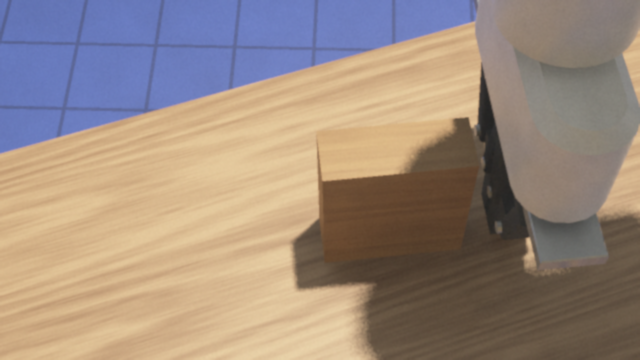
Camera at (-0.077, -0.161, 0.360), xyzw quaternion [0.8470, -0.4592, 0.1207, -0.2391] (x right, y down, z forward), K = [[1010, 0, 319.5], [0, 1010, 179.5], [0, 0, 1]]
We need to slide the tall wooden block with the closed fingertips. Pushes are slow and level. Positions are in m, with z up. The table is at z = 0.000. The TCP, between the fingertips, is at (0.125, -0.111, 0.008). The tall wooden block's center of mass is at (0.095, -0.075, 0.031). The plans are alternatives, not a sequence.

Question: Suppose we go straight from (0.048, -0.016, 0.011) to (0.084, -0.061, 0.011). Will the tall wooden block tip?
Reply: No

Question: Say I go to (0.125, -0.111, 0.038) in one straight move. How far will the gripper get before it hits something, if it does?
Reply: All the way

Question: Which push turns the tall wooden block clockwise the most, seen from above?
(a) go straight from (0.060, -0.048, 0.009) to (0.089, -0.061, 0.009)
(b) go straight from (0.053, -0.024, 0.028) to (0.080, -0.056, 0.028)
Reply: (a)

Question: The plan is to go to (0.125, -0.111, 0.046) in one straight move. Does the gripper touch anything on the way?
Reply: No.

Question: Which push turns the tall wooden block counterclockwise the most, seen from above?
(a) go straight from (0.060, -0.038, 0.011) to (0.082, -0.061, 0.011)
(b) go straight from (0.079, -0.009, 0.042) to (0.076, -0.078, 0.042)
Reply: (b)
